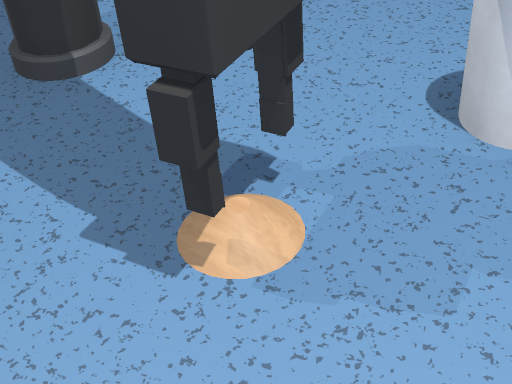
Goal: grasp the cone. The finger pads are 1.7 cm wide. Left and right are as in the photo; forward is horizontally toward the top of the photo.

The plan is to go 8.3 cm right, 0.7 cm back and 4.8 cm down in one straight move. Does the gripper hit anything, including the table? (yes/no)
yes
